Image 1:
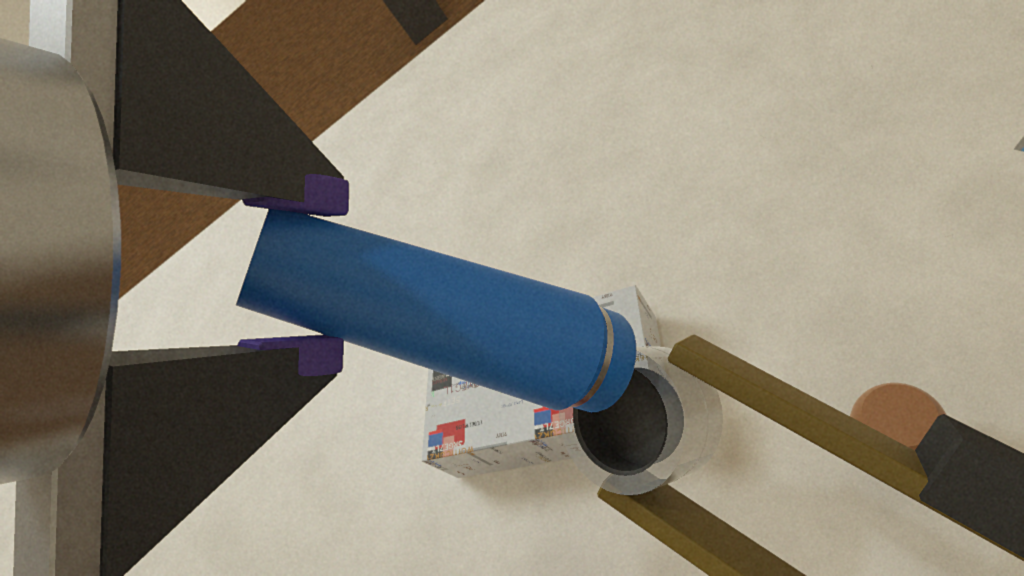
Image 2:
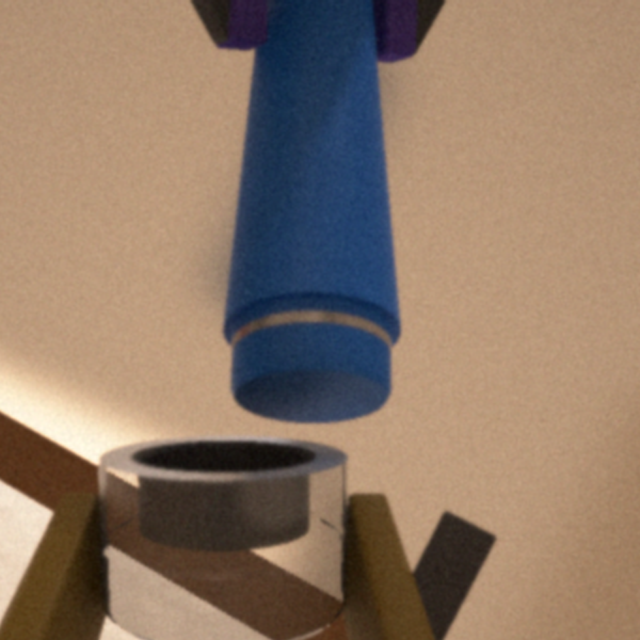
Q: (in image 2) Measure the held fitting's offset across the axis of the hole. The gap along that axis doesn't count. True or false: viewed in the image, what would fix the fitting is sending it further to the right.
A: False

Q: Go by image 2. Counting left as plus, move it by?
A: 13 mm

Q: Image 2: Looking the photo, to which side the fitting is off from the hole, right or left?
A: Right

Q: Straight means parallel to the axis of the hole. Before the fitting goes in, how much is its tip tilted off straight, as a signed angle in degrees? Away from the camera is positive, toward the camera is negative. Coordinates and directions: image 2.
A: -27°

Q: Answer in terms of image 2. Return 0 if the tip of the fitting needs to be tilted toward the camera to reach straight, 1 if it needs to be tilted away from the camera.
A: 1

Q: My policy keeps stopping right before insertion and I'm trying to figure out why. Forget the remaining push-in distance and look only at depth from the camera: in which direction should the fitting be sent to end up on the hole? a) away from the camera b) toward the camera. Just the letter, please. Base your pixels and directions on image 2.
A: b

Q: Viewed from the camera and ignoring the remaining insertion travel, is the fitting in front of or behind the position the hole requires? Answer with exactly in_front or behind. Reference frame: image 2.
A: behind

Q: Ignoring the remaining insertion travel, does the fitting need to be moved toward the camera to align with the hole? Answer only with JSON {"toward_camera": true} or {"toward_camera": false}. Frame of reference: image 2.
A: {"toward_camera": true}
